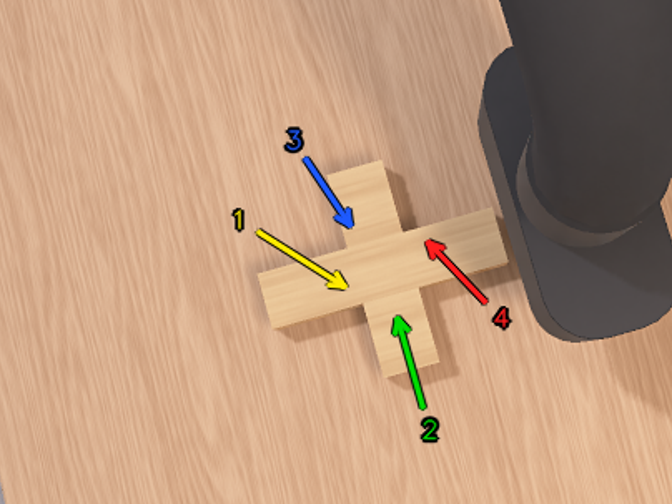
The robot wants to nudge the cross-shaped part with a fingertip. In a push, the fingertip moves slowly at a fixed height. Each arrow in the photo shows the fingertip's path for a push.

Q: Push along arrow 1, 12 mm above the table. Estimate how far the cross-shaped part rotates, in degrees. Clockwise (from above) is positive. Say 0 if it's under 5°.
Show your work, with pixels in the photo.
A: The push goes from (259, 232) to (344, 286).
In the photo, it goes mostly right.
The center of mass is at (383, 269).
The push's line passes below the center of mass.
Pushing right, below the center of mass, turns it counterclockwise.
Answer: -20
